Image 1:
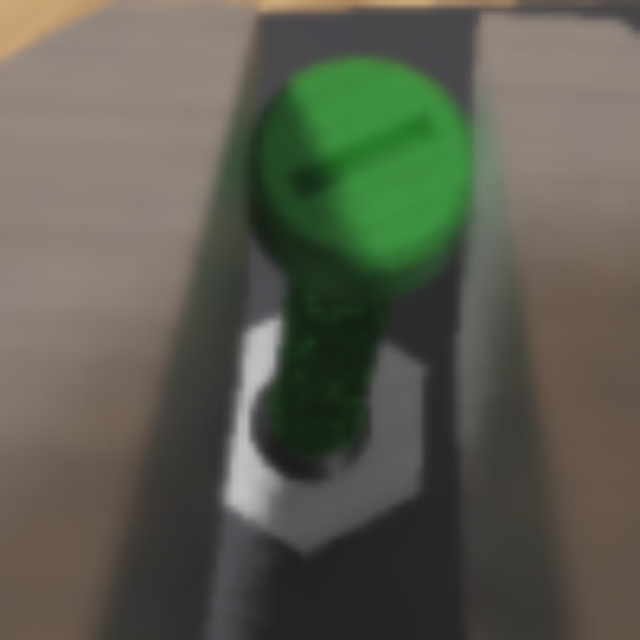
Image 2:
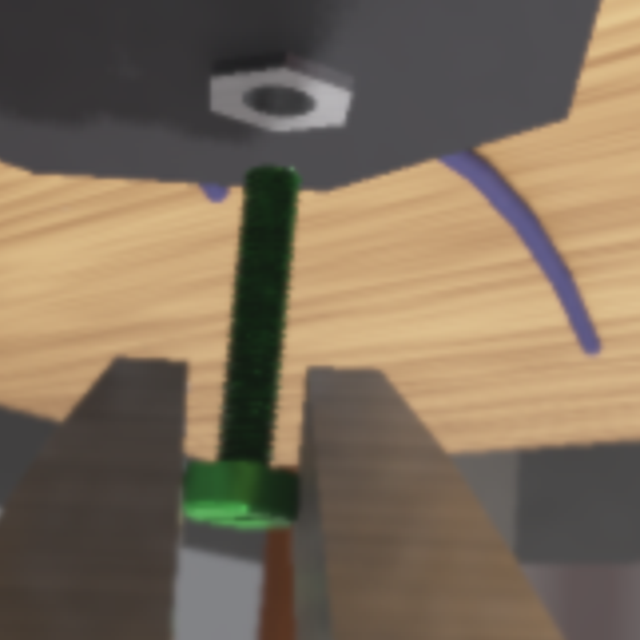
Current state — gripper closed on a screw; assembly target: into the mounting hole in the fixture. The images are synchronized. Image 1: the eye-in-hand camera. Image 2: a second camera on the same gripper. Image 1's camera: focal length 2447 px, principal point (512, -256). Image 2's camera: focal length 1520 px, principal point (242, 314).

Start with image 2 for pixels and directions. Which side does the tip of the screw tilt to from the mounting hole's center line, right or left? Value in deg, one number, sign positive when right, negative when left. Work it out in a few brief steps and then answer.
Tip at (273, 175)
20 mm back along its center line: (249, 406)
If it were straight, that would be at (249, 406)
The difference has a component of 0.0 px left
At about 12.34 px/mm, that's 0.0 / 12.34 = 0.0 mm
Its rear end leans asin(0.0 / 20) = 0° that way
So: 0
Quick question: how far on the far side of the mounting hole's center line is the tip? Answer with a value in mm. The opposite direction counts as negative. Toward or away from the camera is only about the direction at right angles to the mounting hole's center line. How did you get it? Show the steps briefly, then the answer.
Image 2: tip at (273, 175), mounting hole at (279, 101)
Image 1: tip at (316, 411), mounting hole at (310, 422)
Let g be the gap along the axis, d the offset away from image 2's camera, and s the offset to the right in image 2
s ≈ 0.1 mm
In image 2 it looks 6.2 mm out along the axis: 0.92 g + 0.4 d = 6.2
In image 1 it looks 0.5 mm out along the axis: 0.35 g + 0.93 d - 0.13 s = 0.5
Solving: g = 7.8 mm, d = -2.4 mm
So: -2.4
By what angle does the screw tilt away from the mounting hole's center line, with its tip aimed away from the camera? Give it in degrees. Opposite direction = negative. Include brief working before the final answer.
If it were straight, the screw would be seen about 69° from end-on
It's seen about 69° from end-on
Its rear end leans 69 - 69 = 0°
So: 0
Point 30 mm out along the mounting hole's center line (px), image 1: (355, 178)
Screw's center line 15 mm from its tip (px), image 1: (338, 293)
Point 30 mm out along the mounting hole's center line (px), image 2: (245, 438)
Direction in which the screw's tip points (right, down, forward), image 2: [0.10, -0.96, 0.27]
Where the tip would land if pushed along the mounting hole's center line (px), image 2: (281, 91)
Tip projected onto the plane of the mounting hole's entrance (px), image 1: (306, 464)
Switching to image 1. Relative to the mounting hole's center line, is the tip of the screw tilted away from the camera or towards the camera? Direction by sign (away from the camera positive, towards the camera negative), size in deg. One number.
0
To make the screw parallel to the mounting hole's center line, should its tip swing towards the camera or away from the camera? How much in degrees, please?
0°
